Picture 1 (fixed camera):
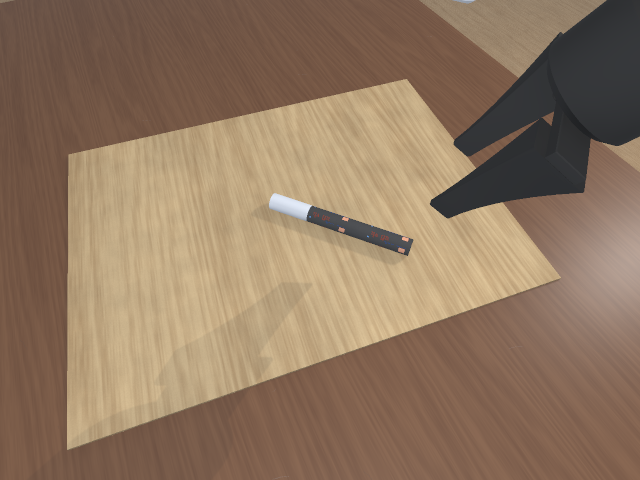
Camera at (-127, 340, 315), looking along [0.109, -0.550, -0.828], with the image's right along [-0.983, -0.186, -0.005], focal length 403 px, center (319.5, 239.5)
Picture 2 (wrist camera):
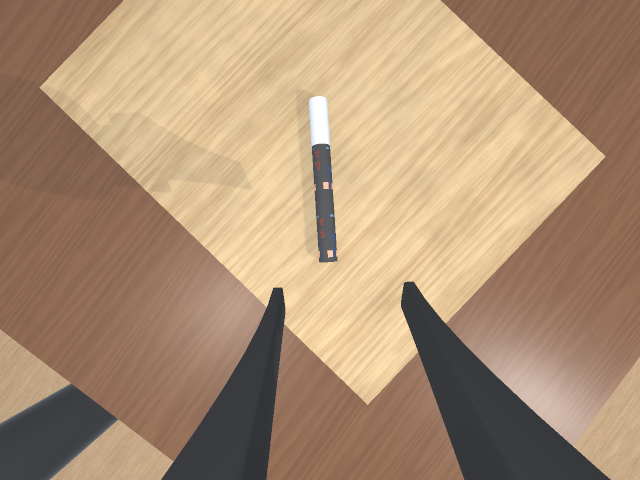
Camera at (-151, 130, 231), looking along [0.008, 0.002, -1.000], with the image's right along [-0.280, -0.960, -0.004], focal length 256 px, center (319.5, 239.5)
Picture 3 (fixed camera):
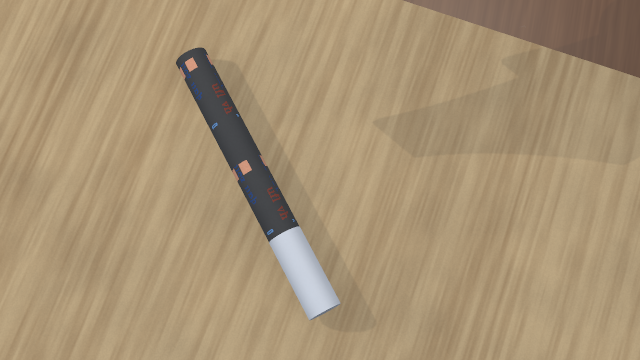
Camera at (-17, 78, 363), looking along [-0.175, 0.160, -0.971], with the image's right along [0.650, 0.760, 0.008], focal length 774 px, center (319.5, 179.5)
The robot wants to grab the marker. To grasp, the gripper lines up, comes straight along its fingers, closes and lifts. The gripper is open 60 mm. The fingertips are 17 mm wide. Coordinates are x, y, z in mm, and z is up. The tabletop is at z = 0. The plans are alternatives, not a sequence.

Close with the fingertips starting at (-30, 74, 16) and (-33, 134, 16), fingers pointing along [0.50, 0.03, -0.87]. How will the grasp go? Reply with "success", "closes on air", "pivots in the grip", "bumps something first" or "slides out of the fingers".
slides out of the fingers

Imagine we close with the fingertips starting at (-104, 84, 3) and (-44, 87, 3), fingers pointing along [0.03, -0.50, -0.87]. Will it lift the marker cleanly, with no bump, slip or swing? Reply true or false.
false

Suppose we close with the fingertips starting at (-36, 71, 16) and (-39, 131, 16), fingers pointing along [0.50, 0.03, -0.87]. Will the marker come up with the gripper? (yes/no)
no

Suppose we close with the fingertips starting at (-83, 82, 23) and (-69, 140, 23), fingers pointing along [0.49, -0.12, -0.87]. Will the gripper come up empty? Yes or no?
Yes

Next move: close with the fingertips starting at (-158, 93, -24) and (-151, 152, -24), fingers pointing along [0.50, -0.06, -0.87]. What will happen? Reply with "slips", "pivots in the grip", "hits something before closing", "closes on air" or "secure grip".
hits something before closing

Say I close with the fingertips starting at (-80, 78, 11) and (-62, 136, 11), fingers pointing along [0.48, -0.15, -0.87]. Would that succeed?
Yes
